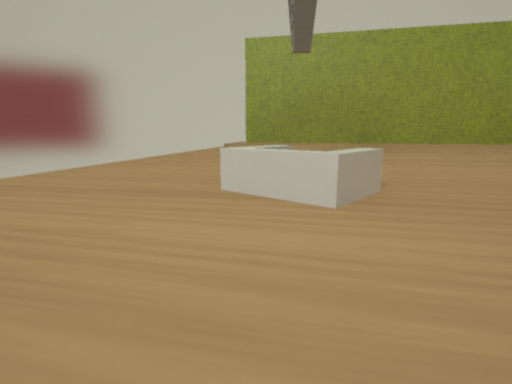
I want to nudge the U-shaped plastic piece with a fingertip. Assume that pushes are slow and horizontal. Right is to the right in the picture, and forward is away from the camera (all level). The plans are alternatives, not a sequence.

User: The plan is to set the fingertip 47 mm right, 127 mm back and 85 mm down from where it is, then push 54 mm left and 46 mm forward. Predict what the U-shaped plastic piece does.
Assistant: It slides, and turns clockwise by about 15° (seen from above).

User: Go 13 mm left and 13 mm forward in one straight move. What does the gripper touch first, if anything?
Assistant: Nothing

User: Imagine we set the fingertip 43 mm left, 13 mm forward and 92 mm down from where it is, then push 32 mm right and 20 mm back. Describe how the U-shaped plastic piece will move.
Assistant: It slides, and turns clockwise by about 15° (seen from above).

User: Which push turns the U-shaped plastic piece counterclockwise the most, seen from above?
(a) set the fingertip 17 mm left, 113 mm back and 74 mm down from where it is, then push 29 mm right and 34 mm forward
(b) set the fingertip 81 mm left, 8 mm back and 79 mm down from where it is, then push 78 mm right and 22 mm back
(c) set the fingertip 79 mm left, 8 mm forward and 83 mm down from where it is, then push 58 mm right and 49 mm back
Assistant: (a)

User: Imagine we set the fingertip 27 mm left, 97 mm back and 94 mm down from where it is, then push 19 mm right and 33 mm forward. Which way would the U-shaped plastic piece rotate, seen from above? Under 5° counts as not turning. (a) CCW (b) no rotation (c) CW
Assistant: a
